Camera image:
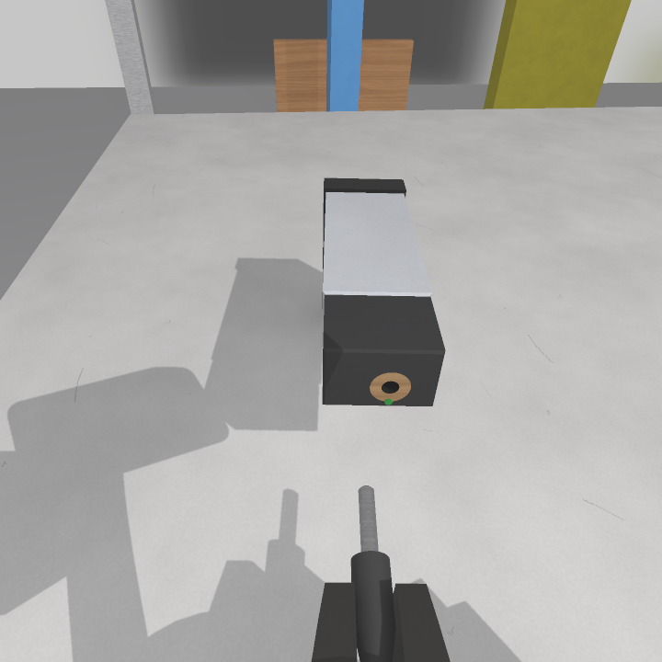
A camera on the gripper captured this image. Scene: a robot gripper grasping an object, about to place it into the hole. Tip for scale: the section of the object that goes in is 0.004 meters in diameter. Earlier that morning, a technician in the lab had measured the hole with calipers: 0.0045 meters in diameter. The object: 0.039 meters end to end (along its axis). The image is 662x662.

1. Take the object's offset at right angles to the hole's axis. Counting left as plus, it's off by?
8.3 mm

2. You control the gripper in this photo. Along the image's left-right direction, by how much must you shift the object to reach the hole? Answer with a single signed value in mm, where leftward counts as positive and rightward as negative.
-8.3 mm

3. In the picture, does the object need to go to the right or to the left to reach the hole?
It needs to go to the right.

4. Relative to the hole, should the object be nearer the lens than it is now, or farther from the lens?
Nearer

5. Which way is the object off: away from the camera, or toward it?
away
